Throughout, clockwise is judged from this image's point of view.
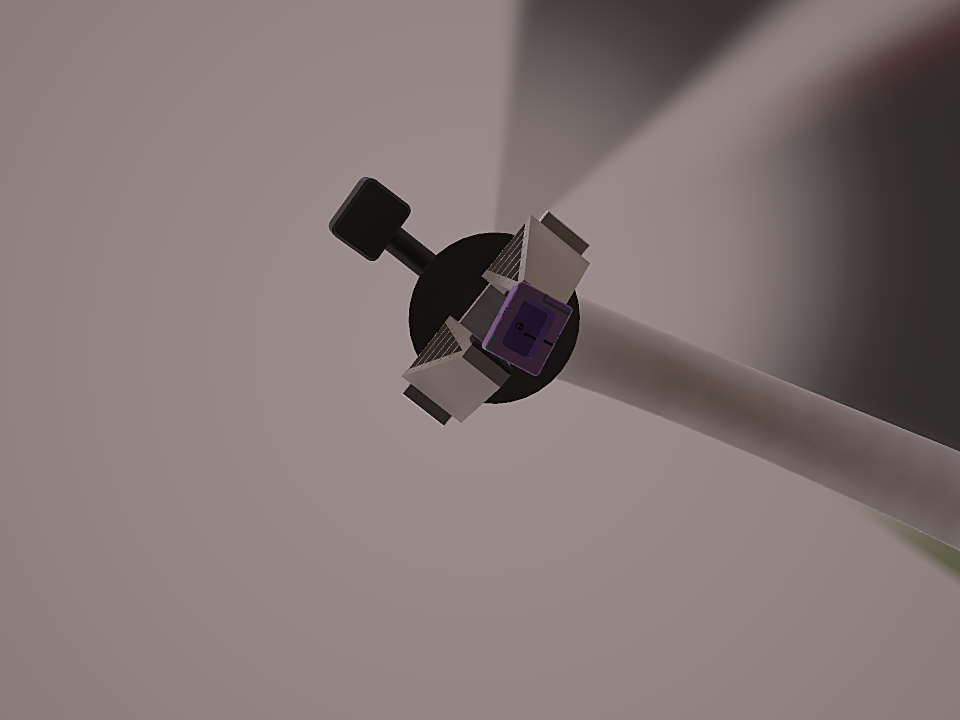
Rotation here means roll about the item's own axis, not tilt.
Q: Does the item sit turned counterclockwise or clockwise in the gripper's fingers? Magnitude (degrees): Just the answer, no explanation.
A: Counterclockwise, 11°

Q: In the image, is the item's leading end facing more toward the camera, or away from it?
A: Toward

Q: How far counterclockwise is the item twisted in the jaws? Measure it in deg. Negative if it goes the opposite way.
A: 11
